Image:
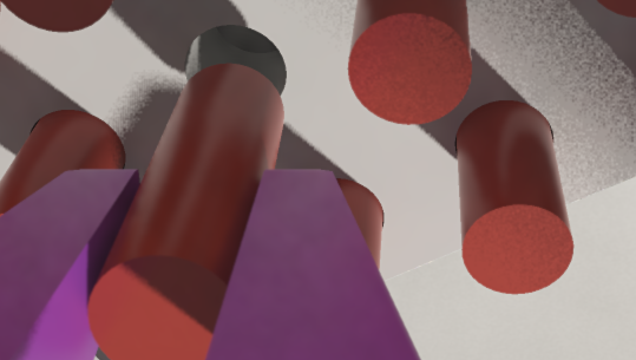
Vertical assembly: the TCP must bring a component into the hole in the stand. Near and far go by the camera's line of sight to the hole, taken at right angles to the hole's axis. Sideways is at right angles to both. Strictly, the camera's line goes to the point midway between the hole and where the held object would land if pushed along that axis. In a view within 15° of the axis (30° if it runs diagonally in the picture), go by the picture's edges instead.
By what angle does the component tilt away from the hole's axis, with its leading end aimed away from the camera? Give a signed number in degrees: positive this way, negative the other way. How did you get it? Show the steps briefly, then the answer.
If it were straight, the component would be seen about 31° from end-on
It's seen about 25° from end-on
Its back end leans 31 - 25 = 6° toward the camera, so its leading end points away from the camera
Answer: 6
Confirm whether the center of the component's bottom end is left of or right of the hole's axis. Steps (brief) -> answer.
Leading end at [231, 112], hole at [235, 71]
Gap along the axis ≈ 8.9 mm
Pushed straight in, it lands at [244, 72]
Its miss has a component of 8.7 px right
Scale that way ≈ 9.45 px/mm
Offset = 8.7 / 9.45 = 0.9 mm
Answer: Right
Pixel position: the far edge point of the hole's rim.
[221, 113]
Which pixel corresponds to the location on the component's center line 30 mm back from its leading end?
[179, 276]
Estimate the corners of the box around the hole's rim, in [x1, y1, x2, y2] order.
[184, 25, 286, 116]
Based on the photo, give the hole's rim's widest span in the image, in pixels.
103 px
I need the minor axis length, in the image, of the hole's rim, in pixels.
89 px
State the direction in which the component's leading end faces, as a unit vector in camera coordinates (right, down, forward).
[-0.02, -0.45, 0.89]
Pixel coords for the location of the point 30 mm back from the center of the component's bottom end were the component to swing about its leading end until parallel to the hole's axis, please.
[167, 307]
